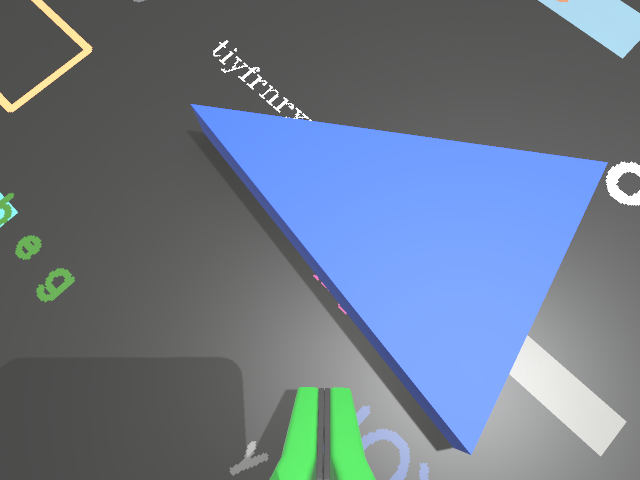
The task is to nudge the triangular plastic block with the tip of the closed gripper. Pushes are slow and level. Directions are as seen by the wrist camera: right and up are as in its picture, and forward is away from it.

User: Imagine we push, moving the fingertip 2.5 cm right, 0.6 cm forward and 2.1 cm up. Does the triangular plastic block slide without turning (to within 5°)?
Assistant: No
